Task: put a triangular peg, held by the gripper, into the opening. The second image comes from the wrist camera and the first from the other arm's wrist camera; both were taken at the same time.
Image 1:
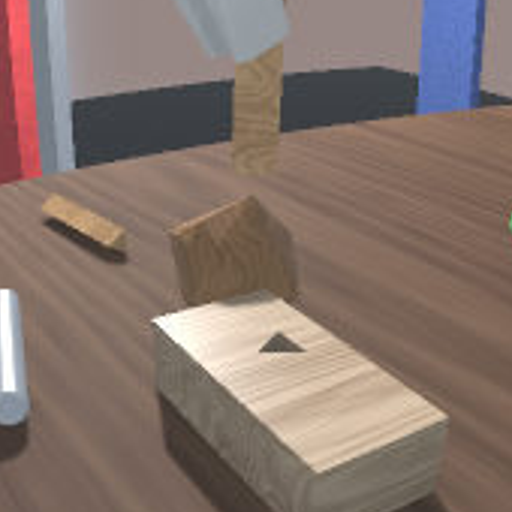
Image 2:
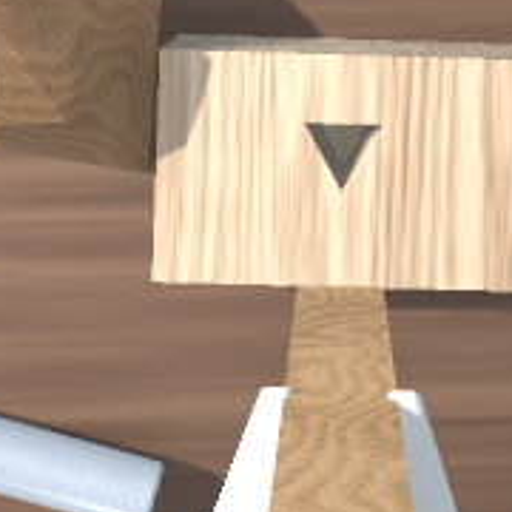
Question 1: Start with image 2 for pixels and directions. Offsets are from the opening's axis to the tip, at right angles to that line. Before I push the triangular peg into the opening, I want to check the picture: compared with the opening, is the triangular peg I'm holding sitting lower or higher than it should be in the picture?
lower
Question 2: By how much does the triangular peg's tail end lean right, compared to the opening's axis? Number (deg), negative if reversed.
0.5
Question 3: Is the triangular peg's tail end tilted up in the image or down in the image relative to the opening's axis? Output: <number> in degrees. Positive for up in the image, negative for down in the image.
2.1
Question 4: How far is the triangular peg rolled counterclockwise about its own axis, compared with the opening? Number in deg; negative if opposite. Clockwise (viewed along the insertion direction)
0.0
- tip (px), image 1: (253, 170)
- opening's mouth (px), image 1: (281, 345)
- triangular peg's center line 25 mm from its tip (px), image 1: (257, 78)
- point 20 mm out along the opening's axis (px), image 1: (283, 285)
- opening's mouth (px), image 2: (343, 147)
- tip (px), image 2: (339, 311)
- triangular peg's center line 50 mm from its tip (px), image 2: (339, 485)
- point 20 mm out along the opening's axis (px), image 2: (343, 171)
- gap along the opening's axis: 56.2 mm
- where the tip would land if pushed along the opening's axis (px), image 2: (341, 203)
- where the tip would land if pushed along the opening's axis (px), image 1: (251, 354)
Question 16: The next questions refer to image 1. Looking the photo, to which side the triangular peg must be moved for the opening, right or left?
Right
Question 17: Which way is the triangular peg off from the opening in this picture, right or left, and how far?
Left, 8.9 mm
